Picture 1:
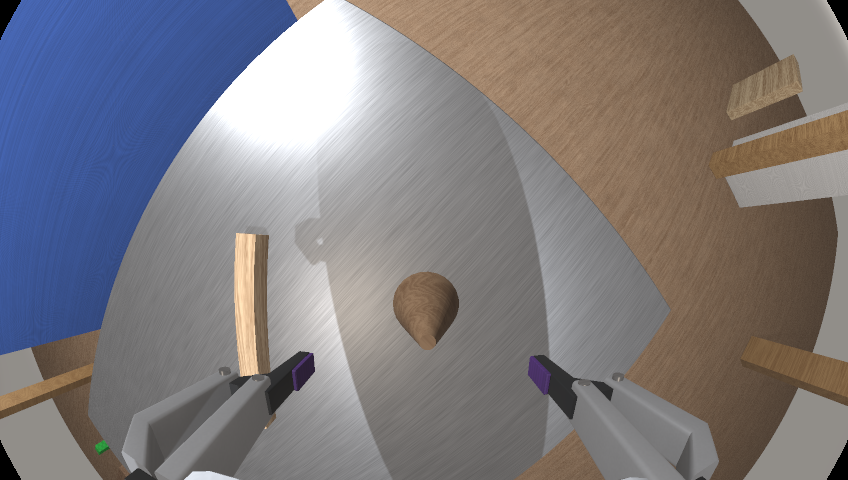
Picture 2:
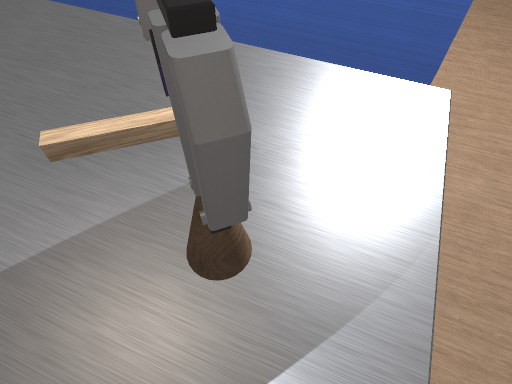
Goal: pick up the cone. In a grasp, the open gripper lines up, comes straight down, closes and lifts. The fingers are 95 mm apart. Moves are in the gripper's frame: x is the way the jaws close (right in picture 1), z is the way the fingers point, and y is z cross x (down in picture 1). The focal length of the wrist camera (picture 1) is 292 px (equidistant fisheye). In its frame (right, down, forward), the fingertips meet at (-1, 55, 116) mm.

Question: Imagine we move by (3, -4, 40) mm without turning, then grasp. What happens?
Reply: It's held firmly, and lifts cleanly.

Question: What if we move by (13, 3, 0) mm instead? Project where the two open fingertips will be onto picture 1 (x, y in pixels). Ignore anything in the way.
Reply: (342, 372) and (553, 369)

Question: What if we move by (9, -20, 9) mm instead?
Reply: (337, 315) and (544, 316)
